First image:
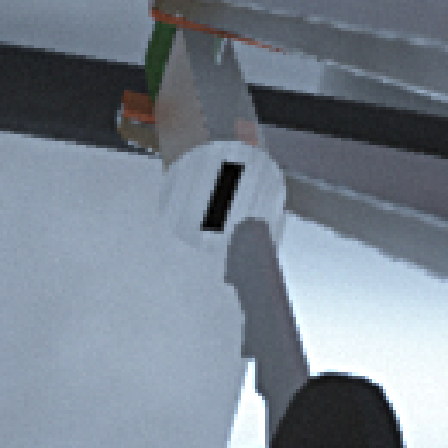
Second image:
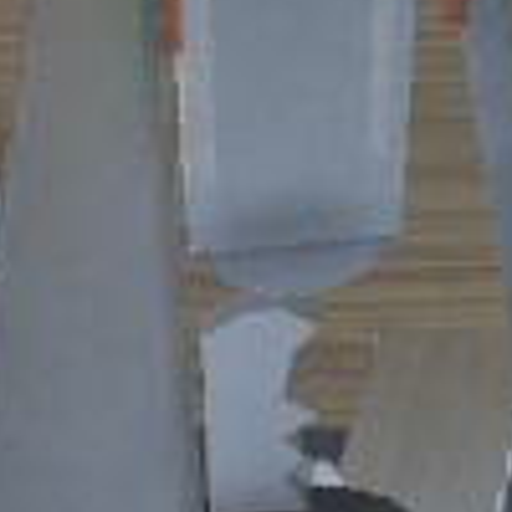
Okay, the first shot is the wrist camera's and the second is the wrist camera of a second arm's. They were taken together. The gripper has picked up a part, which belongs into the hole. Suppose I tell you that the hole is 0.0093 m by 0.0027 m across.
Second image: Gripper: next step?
Move the part 2 mm right. Then push it straight in.
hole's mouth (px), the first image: (222, 197)
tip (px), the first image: (240, 237)
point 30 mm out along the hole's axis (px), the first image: (262, 356)
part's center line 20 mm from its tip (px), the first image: (269, 350)
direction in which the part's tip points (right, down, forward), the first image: [-0.07, -0.43, 0.90]
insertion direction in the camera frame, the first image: [-0.07, -0.43, 0.90]
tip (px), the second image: (261, 299)
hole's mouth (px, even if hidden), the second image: (290, 203)
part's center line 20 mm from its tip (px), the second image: (262, 434)
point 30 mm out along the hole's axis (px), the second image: (288, 422)
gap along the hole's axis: 12 mm
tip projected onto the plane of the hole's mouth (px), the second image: (260, 205)
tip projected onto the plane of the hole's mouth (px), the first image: (226, 182)

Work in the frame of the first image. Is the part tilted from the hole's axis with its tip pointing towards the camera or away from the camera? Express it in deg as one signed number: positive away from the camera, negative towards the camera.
0
